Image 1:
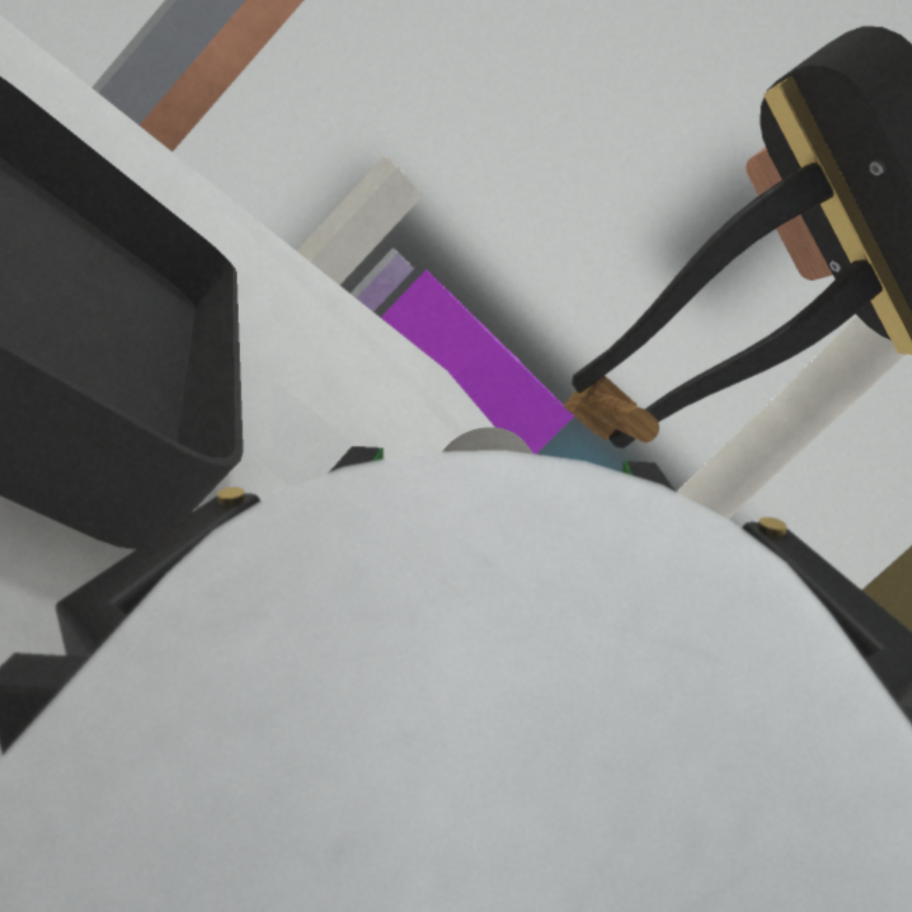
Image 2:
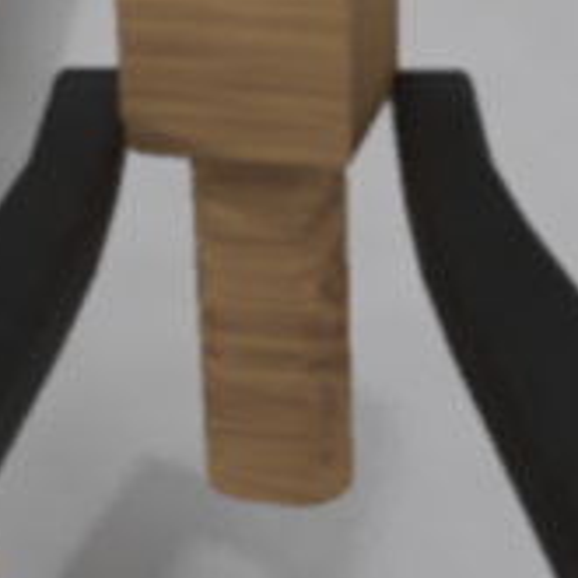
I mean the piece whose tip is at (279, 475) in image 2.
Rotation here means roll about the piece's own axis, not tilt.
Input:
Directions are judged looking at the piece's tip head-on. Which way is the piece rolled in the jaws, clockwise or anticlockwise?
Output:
Anticlockwise

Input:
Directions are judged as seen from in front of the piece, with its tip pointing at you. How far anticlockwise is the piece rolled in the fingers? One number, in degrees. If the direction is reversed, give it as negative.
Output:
15

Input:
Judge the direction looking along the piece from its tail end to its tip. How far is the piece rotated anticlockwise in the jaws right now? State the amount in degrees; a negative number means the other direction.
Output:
-15

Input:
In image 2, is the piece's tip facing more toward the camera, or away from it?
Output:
Away
